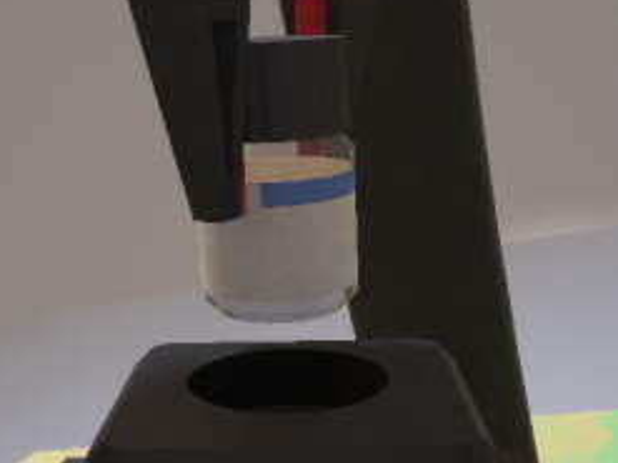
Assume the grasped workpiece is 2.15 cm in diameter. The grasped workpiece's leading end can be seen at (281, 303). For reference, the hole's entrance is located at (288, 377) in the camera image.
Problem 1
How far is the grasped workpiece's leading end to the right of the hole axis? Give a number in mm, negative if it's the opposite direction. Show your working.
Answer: Leading end at (281, 303), hole at (288, 377)
Gap along the axis ≈ 6.6 mm
Pushed straight in, it lands at (282, 348)
Its miss has a component of 4.5 px to the left
Scale that way ≈ 7.36 px/mm
Offset = 4.5 / 7.36 = 0.6 mm
Answer: -0.6
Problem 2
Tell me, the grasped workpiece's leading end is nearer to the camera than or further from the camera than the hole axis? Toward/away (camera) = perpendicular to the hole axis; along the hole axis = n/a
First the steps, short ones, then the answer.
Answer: Leading end at (281, 303), hole at (288, 377)
Gap along the axis ≈ 6.6 mm
Pushed straight in, it lands at (282, 348)
Its miss has a component of 29.3 px further from the camera
Scale that way ≈ 2.24 px/mm
Offset = 29.3 / 2.24 = 13.1 mm
Answer: Further
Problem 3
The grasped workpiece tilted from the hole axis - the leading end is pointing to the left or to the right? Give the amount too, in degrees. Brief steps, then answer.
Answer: Leading end at (281, 303)
30 mm back along its center line: (269, 85)
If it were straight, that would be at (276, 84)
The difference has a component of 6.7 px to the left
At about 7.6 px/mm, that's 6.7 / 7.6 = 0.9 mm
Its tail end leans asin(0.9 / 30) = 2° that way, so its leading end points to the right
Answer: Right, 2°
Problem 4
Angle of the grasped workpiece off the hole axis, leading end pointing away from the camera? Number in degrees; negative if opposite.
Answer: 3
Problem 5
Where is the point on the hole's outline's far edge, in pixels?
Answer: (287, 348)
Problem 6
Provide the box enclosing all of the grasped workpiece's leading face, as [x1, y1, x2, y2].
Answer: [219, 286, 343, 323]
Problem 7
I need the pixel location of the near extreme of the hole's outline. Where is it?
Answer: (289, 413)
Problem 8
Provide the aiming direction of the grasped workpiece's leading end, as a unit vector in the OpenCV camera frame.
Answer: [0.04, 0.95, 0.31]
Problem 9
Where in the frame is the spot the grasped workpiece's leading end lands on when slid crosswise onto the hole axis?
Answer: (286, 329)
